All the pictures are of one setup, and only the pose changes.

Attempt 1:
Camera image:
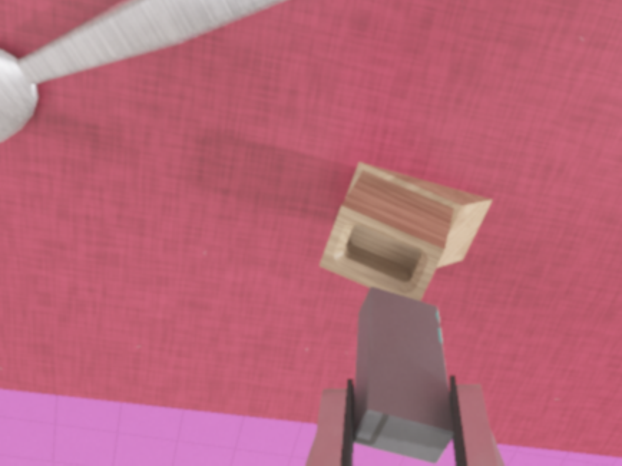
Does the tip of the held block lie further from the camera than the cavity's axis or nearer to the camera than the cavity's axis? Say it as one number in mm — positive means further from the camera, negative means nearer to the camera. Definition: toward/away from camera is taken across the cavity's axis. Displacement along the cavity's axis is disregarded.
1
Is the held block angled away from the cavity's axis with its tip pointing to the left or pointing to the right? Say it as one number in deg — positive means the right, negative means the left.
-13
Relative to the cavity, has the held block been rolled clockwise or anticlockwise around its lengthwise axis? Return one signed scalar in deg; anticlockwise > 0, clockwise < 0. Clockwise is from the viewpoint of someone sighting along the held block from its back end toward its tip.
-2
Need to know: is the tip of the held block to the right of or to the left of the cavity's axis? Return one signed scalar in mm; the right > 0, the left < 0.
8
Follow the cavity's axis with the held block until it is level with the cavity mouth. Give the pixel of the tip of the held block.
(409, 271)
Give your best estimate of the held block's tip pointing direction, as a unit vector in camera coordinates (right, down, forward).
[-0.03, -0.40, 0.91]

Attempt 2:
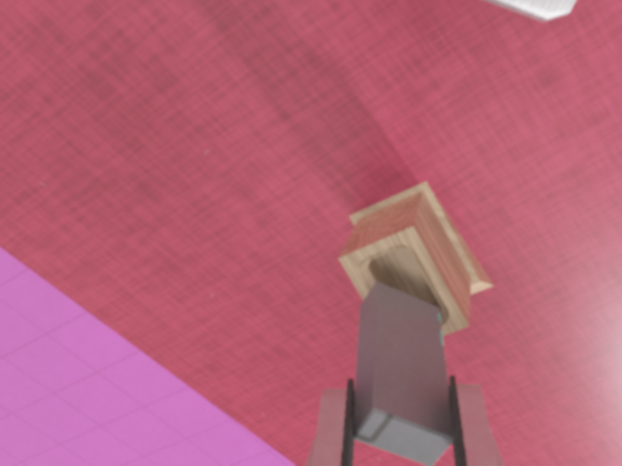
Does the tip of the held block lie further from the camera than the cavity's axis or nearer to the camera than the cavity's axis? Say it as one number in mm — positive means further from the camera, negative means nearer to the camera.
3
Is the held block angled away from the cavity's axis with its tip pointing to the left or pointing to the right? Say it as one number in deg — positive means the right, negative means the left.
-11
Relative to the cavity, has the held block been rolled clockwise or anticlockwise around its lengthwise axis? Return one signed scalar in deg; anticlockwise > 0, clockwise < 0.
32
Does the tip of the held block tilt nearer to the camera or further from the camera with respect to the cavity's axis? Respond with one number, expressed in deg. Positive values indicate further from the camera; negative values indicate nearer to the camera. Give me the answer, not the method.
-7
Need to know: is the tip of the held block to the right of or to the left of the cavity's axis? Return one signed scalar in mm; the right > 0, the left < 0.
0
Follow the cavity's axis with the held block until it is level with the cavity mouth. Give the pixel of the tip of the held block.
(400, 301)
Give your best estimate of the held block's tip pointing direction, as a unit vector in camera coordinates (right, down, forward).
[-0.02, -0.43, 0.90]

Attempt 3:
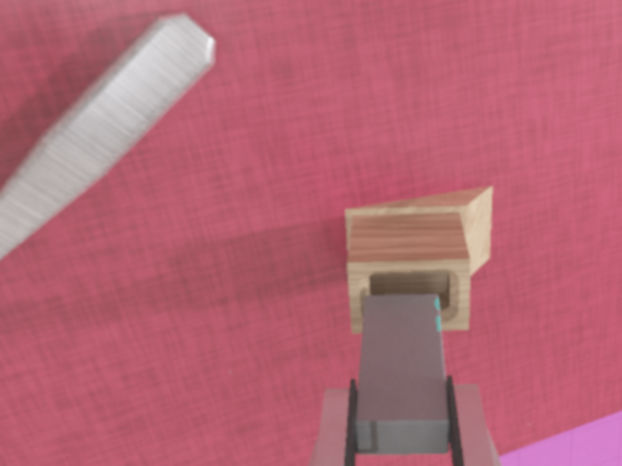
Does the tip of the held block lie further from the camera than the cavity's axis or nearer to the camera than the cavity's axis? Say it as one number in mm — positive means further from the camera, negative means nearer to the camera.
2
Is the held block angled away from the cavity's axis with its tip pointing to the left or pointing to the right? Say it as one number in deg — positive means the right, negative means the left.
1
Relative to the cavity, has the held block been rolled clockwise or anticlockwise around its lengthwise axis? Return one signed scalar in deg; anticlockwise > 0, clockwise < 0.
0
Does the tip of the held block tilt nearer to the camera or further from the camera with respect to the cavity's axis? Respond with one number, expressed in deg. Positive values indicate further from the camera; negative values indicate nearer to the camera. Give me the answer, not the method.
-2
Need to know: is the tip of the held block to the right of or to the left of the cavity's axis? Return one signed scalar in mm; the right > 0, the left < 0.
-2
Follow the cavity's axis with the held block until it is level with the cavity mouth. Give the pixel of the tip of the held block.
(401, 304)
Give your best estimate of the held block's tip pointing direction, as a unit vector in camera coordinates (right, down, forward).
[0.00, -0.41, 0.91]
